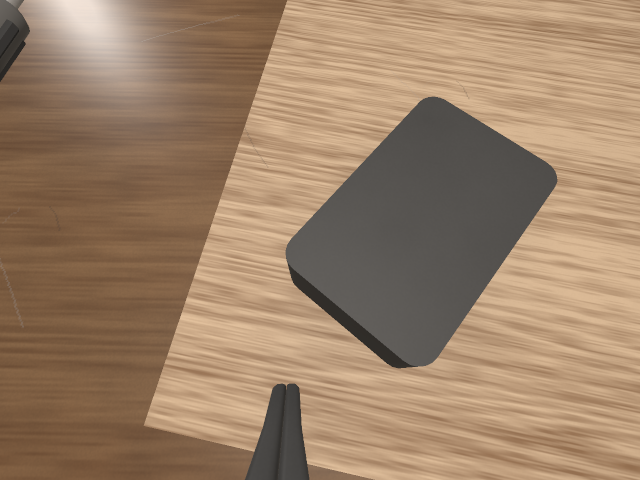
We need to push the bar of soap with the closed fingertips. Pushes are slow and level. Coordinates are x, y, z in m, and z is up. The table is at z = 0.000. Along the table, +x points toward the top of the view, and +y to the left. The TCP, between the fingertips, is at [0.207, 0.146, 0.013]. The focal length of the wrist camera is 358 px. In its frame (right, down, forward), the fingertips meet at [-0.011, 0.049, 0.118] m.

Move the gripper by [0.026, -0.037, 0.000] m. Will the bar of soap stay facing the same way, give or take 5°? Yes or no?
No

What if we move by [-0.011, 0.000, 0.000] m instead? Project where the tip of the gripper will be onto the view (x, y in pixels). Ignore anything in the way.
[285, 425]

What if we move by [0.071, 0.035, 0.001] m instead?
[202, 194]

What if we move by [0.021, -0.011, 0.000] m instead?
[319, 322]
